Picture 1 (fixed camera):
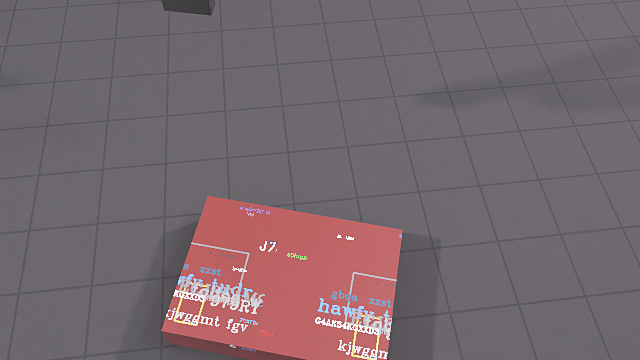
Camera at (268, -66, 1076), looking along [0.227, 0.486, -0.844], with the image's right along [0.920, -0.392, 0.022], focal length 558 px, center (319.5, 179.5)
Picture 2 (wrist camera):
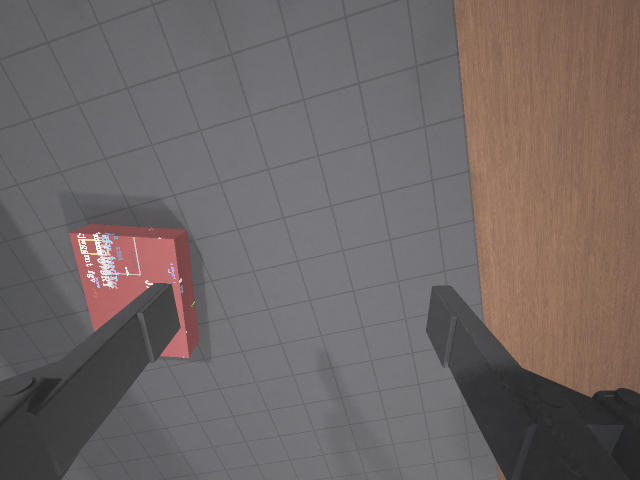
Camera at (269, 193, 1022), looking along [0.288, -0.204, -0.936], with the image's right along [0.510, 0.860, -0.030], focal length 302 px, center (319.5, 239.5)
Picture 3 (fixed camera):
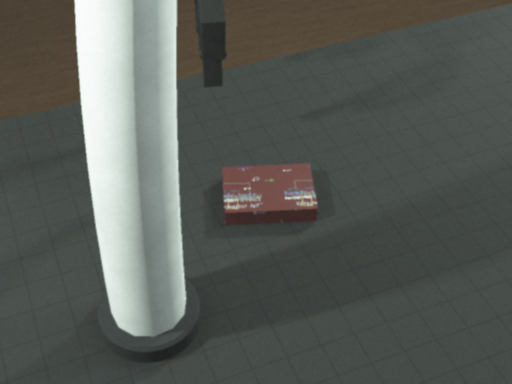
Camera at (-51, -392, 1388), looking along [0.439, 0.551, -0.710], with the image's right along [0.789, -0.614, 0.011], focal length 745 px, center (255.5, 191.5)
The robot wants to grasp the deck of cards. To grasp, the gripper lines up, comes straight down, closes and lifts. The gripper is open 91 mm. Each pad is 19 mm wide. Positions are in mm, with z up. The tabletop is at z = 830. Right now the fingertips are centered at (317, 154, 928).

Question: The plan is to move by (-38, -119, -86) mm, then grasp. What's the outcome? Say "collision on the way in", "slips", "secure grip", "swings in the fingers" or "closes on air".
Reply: secure grip

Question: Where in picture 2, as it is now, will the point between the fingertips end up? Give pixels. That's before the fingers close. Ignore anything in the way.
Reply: (132, 268)

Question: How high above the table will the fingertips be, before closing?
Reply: 12 mm
